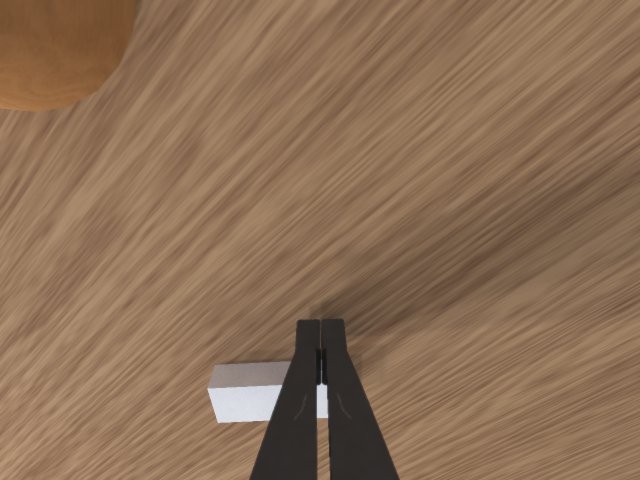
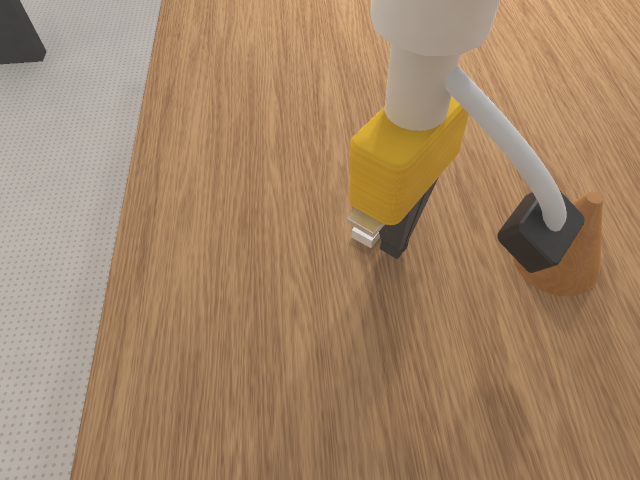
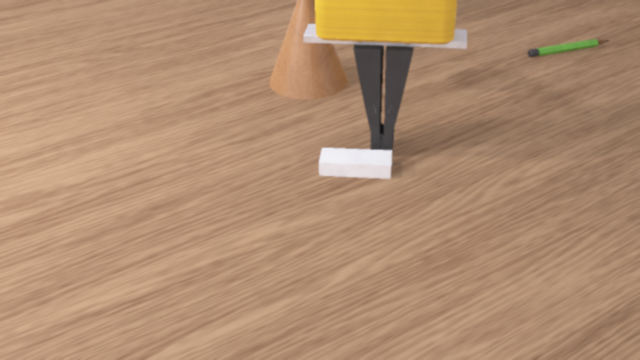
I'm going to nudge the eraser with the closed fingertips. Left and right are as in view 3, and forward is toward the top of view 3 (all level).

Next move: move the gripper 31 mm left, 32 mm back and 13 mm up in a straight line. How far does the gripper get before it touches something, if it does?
About 12 mm
